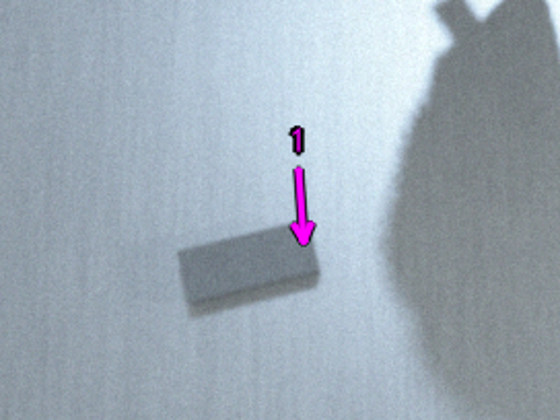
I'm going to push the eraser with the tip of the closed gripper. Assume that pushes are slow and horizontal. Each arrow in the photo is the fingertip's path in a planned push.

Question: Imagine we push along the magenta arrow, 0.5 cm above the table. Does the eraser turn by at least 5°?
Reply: Yes.

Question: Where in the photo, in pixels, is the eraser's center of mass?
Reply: (249, 262)
